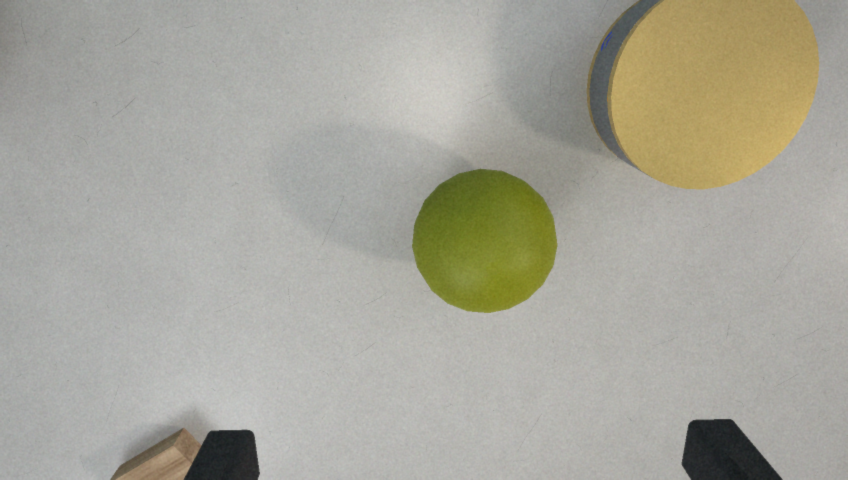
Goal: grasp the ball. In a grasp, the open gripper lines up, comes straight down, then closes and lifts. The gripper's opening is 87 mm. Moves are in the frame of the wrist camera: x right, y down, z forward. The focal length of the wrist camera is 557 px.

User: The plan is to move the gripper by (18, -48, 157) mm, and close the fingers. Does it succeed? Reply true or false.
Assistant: true

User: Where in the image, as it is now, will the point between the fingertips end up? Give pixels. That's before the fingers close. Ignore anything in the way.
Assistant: (480, 229)

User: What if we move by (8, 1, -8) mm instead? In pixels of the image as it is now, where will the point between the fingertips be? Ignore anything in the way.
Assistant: (518, 468)

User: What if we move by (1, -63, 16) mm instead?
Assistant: (468, 152)
